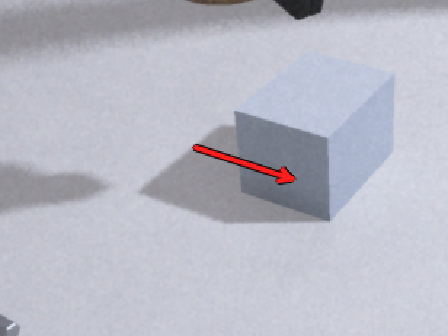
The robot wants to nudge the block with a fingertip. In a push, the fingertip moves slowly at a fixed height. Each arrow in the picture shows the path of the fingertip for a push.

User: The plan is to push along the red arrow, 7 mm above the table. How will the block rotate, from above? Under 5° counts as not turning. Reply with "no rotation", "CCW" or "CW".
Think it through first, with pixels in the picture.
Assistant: The push goes from (195, 147) to (291, 178).
In the picture, it goes mostly right.
The center of mass is at (318, 132). Projected to the push's height, it's at (319, 162).
The push's line passes below the center of mass.
Pushing right, below the center of mass, turns it counterclockwise.
Answer: CCW
